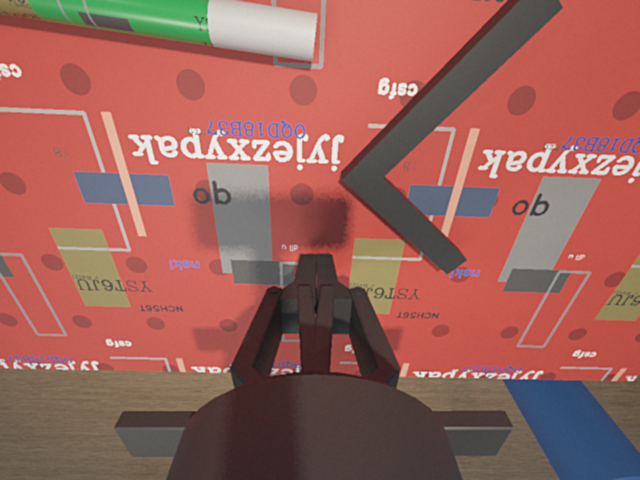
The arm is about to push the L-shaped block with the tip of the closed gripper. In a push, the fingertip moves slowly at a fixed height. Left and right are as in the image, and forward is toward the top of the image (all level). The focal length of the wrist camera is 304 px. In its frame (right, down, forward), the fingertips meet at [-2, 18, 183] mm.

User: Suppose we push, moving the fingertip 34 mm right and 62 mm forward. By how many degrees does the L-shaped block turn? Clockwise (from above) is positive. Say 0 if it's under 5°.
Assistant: 14
